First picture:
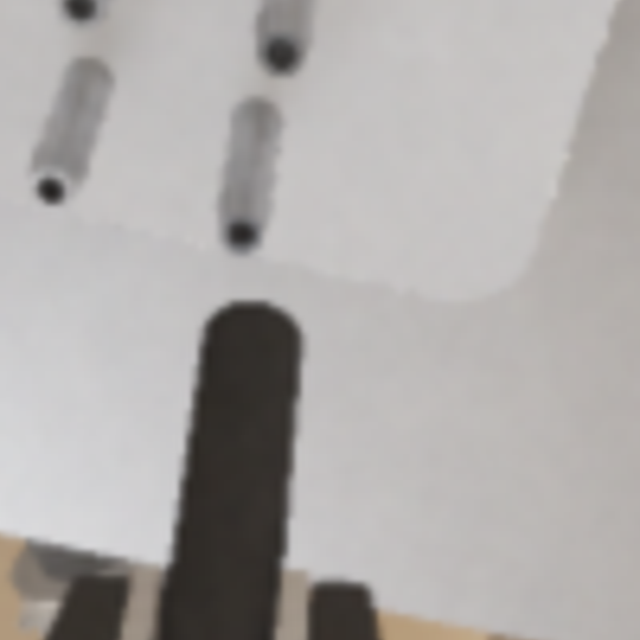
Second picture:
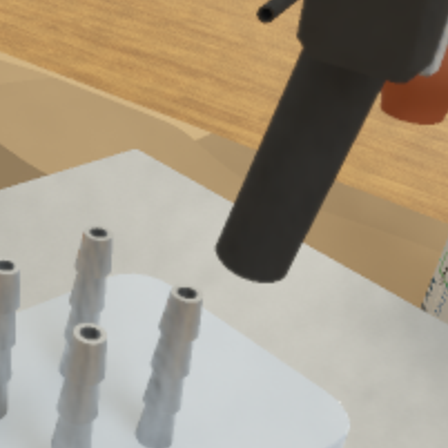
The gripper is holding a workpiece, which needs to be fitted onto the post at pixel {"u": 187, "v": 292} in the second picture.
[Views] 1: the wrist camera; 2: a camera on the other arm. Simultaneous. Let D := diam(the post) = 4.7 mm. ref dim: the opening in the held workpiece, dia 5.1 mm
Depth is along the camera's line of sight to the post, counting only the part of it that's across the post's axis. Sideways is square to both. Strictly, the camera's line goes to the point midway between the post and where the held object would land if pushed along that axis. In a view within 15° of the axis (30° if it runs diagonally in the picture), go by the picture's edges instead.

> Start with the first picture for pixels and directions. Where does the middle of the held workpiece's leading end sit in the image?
x=252, y=339
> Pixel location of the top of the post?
x=240, y=234
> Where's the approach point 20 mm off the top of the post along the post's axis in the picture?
x=222, y=357
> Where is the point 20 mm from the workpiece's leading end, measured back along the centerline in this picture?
x=233, y=512
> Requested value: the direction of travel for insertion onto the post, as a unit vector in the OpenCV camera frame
[0.00, -0.58, 0.82]
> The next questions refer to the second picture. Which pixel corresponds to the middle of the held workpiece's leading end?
x=250, y=260
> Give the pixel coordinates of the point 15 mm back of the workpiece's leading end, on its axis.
x=303, y=148
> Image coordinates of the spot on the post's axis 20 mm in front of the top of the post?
x=222, y=138
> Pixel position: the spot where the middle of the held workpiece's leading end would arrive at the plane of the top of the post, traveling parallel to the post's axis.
x=237, y=309
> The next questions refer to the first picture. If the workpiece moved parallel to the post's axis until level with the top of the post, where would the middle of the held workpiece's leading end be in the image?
x=257, y=299
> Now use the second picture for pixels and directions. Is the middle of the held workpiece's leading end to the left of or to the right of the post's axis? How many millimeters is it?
6 mm right
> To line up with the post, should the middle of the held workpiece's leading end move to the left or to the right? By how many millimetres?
6 mm left
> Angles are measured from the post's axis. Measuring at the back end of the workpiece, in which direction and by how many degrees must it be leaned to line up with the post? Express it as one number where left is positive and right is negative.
+8°
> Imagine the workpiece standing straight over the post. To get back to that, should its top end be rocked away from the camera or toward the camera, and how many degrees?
Away from the camera, 4 degrees.
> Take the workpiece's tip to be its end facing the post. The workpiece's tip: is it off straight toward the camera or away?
Away, by 4°.
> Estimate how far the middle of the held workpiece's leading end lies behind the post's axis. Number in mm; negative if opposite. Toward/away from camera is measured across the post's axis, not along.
-1
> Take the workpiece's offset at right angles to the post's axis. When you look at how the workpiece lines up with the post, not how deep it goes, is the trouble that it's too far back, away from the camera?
No
